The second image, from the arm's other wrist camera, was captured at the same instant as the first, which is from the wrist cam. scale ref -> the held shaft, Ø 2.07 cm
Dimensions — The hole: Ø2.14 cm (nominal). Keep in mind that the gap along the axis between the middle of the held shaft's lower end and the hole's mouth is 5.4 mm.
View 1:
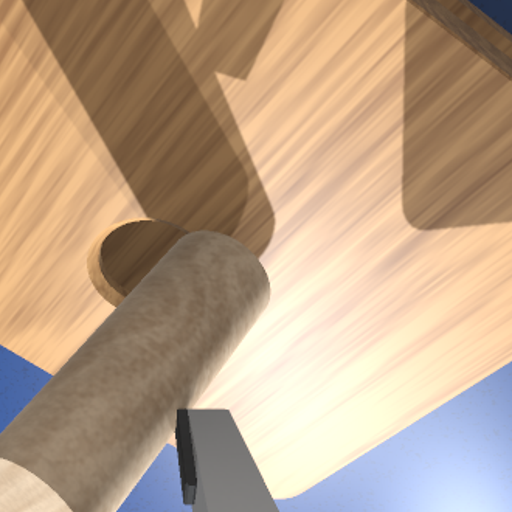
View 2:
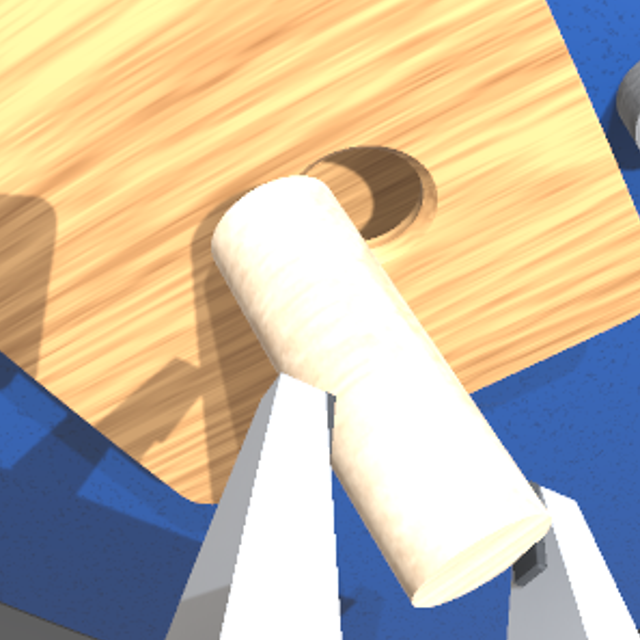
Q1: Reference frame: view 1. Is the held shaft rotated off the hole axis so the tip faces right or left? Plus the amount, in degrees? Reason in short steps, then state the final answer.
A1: Tip at (219, 277)
50 mm back along its center line: (68, 459)
If it were straight, that would be at (186, 492)
The difference has a component of 122.1 px left
At about 6.76 px/mm, that's 122.1 / 6.76 = 18.1 mm
Its rear end leans asin(18.1 / 50) = 21° that way, so its tip points right
Answer: 21° right
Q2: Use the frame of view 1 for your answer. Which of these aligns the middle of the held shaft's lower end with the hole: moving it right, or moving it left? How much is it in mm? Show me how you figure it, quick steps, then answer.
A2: Tip at (219, 277), hole at (149, 270)
Gap along the axis ≈ 5.4 mm
Pushed straight in, it lands at (221, 260)
Its miss has a component of 68.7 px right
Scale that way ≈ 5.16 px/mm
Offset = 68.7 / 5.16 = 13.3 mm
Answer: 13.3 mm left
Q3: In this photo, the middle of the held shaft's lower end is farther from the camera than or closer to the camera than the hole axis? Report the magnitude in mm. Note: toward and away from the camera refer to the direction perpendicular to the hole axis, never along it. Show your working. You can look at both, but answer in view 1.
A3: View 1: tip at (219, 277), hole at (149, 270)
View 2: tip at (273, 227), hole at (360, 210)
Let g be the gap along the axis, d the offset away from view 1's camera, and s the offset to the right in view 1
s ≈ 13.3 mm
In view 1 it looks -1.8 mm out along the axis: 0.63 g + 0.77 d - 0.05 s = -1.8
In view 2 it looks -0.7 mm out along the axis: 0.65 g - 0.53 d - 0.55 s = -0.7
Solving: g = 5.4 mm, d = -5.9 mm
Answer: 5.9 mm closer
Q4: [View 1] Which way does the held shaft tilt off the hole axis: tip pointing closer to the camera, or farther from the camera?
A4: Closer
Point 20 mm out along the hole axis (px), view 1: (132, 338)
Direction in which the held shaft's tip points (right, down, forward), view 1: [0.56, -0.58, 0.60]
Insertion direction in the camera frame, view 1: [0.22, -0.65, 0.73]
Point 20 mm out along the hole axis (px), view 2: (381, 297)
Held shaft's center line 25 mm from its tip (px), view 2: (349, 350)
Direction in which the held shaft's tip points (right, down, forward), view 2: [-0.50, -0.74, 0.46]
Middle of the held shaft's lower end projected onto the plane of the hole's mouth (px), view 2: (270, 205)
